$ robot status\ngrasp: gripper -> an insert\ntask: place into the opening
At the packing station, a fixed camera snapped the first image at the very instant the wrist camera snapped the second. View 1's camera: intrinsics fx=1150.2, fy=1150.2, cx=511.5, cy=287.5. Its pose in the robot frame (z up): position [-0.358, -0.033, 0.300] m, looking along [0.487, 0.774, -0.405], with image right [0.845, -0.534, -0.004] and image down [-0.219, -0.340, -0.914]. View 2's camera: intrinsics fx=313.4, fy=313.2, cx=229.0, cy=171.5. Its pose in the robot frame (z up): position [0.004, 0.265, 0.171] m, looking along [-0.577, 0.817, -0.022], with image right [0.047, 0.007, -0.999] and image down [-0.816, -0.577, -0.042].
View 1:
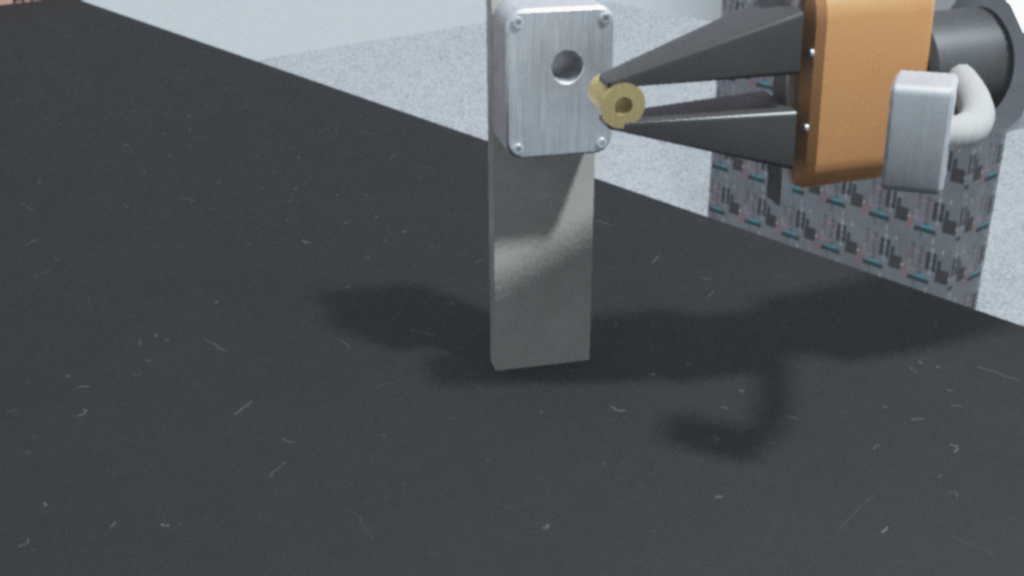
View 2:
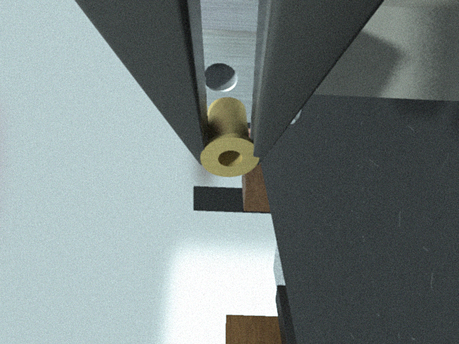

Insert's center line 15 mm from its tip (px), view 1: [615, 99]
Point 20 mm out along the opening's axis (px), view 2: [218, 106]
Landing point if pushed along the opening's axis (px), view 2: [228, 64]
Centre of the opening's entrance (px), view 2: [220, 78]
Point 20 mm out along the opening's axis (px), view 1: [579, 76]
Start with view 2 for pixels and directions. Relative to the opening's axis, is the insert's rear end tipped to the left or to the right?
Right
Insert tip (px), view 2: [226, 112]
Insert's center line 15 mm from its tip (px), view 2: [228, 139]
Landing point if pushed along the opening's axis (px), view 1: [583, 73]
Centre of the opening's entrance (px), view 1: [567, 66]
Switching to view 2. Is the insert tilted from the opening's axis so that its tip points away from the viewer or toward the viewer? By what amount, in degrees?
4° away
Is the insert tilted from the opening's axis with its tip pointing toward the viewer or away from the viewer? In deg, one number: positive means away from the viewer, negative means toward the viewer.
4
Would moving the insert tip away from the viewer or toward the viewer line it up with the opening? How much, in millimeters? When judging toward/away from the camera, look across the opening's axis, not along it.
7.9 mm away
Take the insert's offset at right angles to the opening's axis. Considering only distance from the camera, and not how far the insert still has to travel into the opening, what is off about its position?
It is too close to the camera
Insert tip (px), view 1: [603, 89]
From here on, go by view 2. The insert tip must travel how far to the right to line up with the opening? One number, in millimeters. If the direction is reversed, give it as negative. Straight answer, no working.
-3.6
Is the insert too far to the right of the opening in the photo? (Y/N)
Y
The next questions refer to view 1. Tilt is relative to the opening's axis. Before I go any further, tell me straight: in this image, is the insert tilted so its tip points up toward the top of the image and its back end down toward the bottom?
Yes
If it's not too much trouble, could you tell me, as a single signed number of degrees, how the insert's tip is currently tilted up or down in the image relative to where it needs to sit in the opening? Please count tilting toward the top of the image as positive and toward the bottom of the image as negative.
+4°
